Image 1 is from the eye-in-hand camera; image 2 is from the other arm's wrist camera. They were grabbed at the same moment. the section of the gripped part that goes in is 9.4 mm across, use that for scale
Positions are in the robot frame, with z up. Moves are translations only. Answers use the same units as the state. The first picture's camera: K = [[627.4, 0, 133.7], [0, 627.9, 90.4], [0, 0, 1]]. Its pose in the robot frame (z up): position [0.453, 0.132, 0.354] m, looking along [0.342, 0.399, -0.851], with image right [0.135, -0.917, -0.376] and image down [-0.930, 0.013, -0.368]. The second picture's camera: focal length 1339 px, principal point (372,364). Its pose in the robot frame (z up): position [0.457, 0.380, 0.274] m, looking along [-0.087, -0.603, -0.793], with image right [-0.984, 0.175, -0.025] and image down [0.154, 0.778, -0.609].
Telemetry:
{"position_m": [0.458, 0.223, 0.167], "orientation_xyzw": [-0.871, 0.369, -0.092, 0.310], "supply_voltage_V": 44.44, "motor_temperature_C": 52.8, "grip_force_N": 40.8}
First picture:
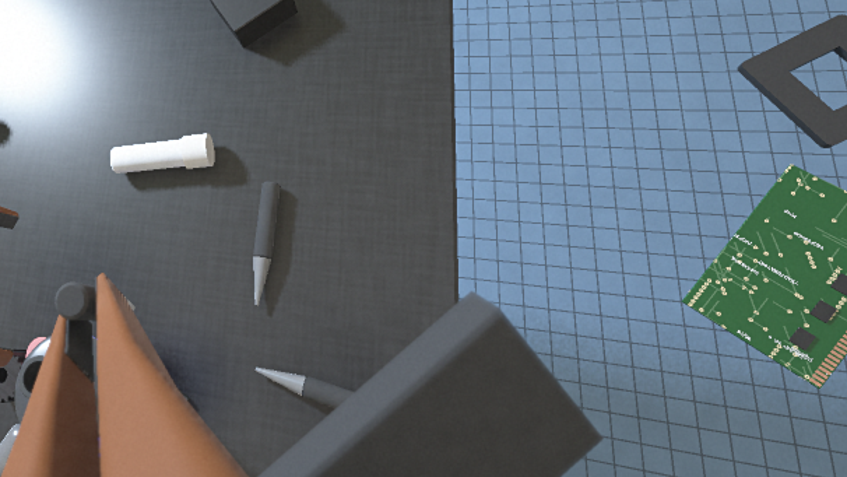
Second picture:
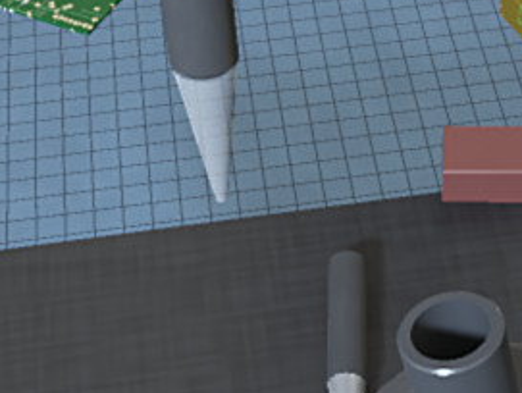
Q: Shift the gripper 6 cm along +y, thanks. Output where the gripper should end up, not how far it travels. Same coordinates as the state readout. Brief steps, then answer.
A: Now at [0.458, 0.223, 0.167]
Move by [0.000, 0.060, 0.000]
x: 0.458 + 0.000 = 0.458
y: 0.223 + 0.060 = 0.283
z: 0.167 + 0.000 = 0.167
Final answer: [0.458, 0.283, 0.167]
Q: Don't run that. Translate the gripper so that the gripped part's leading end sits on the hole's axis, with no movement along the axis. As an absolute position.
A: [0.430, 0.257, 0.175]
